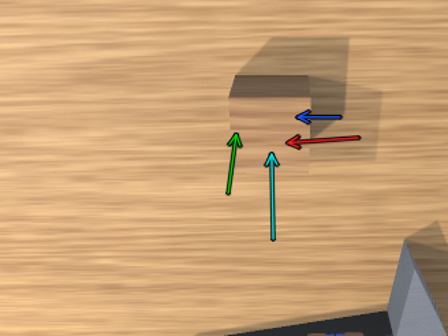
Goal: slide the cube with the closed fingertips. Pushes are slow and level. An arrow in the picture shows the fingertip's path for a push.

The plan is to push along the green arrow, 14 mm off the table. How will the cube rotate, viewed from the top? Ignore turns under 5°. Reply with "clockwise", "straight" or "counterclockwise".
clockwise
